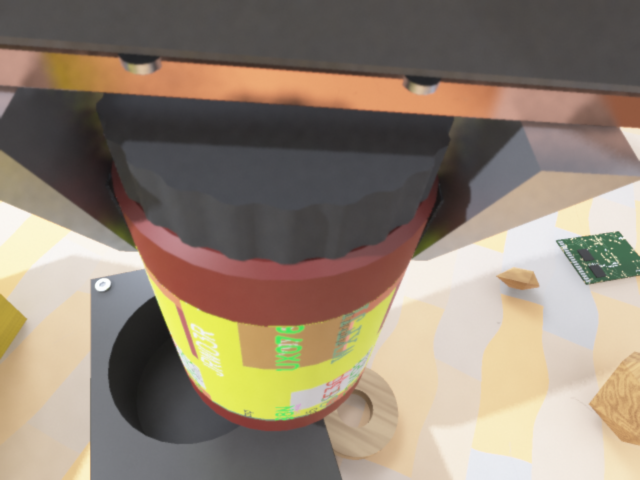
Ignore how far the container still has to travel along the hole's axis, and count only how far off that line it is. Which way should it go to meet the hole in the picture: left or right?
Left

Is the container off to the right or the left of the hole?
It's off to the right.

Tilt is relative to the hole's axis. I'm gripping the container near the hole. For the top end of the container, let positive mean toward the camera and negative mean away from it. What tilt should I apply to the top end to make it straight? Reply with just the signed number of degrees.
4

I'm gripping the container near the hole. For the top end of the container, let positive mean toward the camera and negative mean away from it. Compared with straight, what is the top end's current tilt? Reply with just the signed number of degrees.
-4

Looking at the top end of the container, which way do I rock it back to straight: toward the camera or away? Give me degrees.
Toward the camera, 4°

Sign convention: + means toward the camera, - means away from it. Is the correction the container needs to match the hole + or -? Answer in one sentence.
The correction is -.

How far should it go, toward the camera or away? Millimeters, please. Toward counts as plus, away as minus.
-10 mm

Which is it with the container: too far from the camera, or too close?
Too close to the camera, 10 mm.
